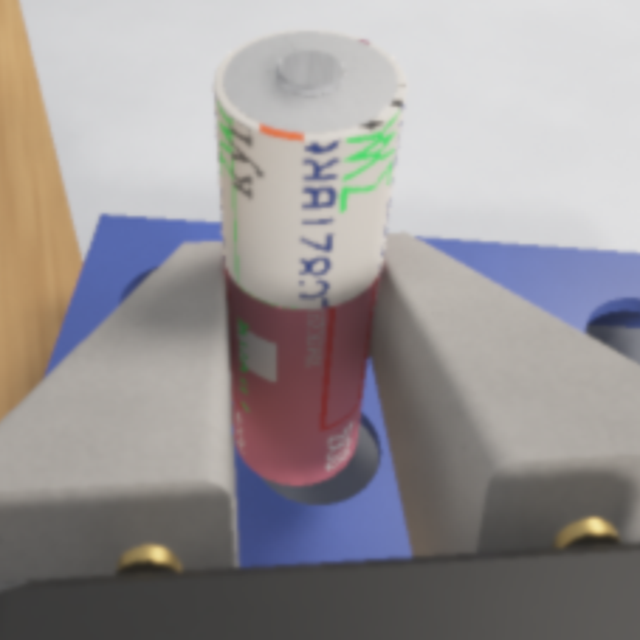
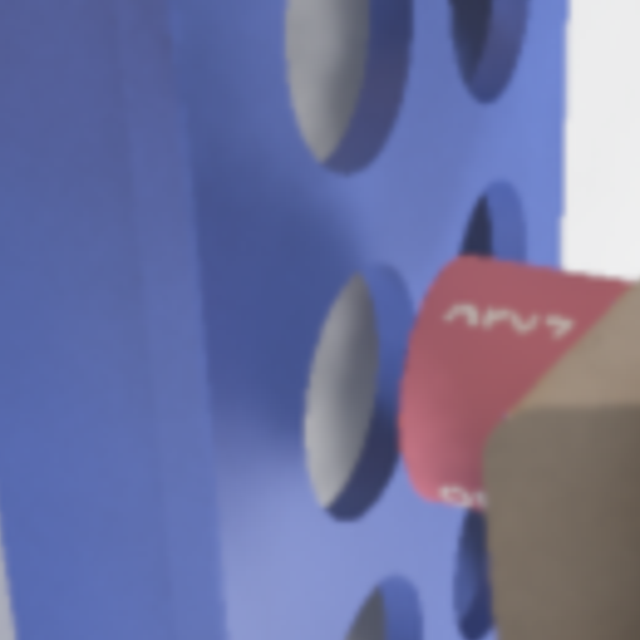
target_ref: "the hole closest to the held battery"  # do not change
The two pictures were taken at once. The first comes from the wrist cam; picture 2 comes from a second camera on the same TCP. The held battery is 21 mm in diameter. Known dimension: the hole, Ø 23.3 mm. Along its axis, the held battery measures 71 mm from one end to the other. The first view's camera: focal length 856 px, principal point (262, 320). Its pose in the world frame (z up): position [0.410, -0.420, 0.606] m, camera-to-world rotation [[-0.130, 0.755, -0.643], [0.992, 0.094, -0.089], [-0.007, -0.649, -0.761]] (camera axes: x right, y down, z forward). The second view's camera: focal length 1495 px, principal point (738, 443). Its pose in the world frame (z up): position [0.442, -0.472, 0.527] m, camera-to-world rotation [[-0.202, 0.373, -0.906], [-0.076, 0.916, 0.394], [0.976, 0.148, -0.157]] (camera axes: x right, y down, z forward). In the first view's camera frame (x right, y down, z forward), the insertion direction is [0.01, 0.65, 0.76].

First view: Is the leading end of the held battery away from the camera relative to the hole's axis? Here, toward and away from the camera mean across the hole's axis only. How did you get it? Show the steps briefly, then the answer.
The first view: leading end at (295, 432), hole at (316, 447)
The second view: leading end at (446, 378), hole at (367, 393)
Let g be the gap along the axis, d the offset away from the first view's camera, and s the offset to the right in the first view
s ≈ -3.8 mm
In the first view it looks 2.3 mm out along the axis: 0.53 g + 0.85 d + 0.02 s = 2.3
In the second view it looks 6.3 mm out along the axis: 0.92 g + 0.35 d + 0.17 s = 6.3
Solving: g = 8.5 mm, d = -2.5 mm
So: no
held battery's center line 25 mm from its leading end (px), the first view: (299, 339)
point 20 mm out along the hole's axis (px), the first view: (321, 381)
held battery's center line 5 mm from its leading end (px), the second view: (502, 386)
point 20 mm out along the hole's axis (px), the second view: (583, 426)
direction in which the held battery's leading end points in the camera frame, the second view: [-0.98, -0.15, 0.16]
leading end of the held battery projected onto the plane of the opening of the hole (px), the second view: (352, 364)
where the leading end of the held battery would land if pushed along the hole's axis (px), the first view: (294, 458)

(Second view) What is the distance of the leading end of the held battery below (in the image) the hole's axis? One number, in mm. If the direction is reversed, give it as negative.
-2.3

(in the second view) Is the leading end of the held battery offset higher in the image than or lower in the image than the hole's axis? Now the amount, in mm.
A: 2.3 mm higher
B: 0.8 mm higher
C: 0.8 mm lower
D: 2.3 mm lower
A
